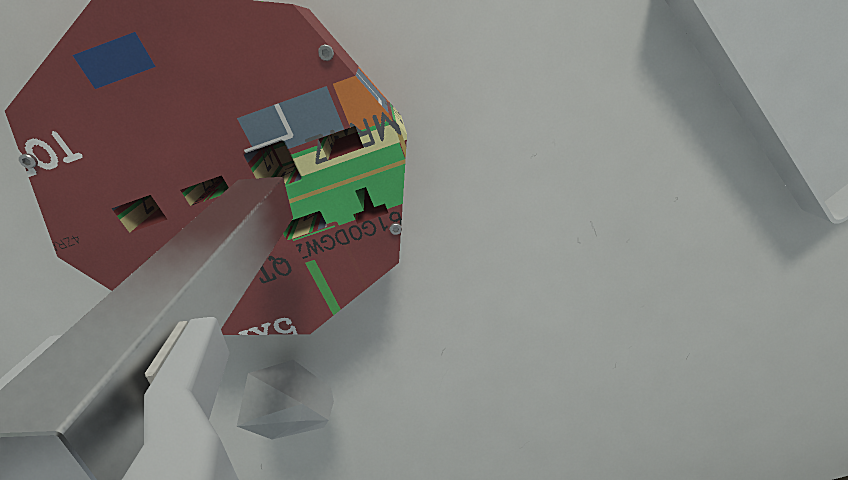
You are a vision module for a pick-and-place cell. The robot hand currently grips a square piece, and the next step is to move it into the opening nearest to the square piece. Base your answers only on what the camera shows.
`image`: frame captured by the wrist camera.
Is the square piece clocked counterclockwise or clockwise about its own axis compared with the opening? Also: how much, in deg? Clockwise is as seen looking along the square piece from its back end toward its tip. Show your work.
Across its tip, its midline runs from (260, 177) to (271, 220)
Matched to the opening, that would run from (254, 178) to (276, 219)
So it's rolled about 14° clockwise
Answer: 14° clockwise
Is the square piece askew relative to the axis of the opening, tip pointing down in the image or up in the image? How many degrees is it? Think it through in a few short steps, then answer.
Tip at (266, 199)
50 mm back along its center line: (201, 274)
If it were straight, that would be at (222, 269)
The difference has a component of 4.6 px down in the image
At about 3.35 px/mm, that's 4.6 / 3.35 = 1.4 mm
Its back end leans asin(1.4 / 50) = 2° that way, so its tip points up in the image
Answer: 2° up
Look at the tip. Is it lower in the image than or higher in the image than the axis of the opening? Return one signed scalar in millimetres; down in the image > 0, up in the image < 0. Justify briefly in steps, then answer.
Tip at (266, 199), opening at (273, 167)
Gap along the axis ≈ 22.8 mm
Pushed straight in, it lands at (278, 179)
Its miss has a component of 12.6 px down in the image
Scale that way ≈ 2.34 px/mm
Offset = 12.6 / 2.34 = 5.4 mm
Answer: 5.4
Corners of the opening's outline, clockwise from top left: (242, 154), (283, 140), (302, 179), (263, 193)
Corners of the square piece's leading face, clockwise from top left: (236, 179), (283, 176), (293, 218), (249, 221)
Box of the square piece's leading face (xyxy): [236, 176, 293, 221]
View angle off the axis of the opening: 22°
